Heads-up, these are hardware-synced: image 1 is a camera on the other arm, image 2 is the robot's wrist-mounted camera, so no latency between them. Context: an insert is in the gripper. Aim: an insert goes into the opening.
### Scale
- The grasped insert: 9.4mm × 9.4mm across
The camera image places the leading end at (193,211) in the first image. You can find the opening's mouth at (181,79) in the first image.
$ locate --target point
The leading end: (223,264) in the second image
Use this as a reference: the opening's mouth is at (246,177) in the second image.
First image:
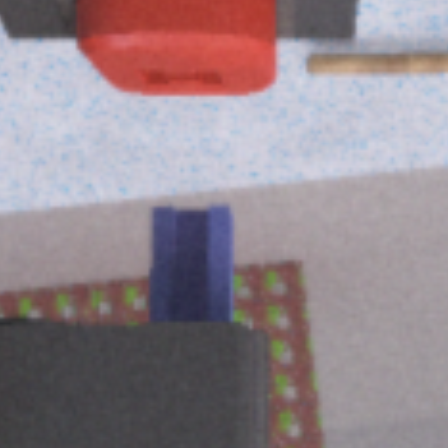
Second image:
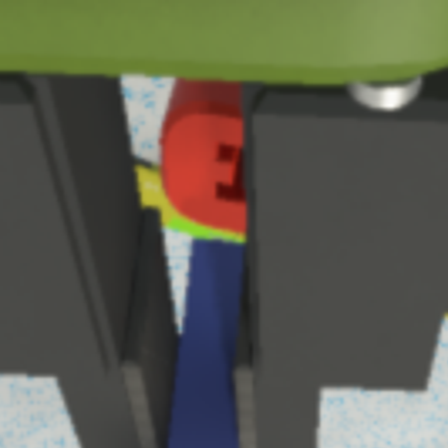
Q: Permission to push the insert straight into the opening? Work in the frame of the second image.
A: No. Swing the insert's back end 5.3 deg left, pivoting on its leading end. Move the insert 0.6 mm right and 1.9 mm closer to the camera. Then push it straight in.
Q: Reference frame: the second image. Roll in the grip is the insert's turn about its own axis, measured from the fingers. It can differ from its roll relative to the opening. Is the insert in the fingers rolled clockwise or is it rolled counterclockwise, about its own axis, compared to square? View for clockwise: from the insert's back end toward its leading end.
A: clockwise
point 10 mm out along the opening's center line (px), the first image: (179,158)
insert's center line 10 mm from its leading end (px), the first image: (192,292)
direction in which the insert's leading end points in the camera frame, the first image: [-0.01, -0.97, 0.24]
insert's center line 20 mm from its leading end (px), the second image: (213,374)
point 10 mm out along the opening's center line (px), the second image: (236,224)
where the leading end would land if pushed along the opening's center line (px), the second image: (240,186)
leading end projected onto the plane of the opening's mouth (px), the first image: (195,80)
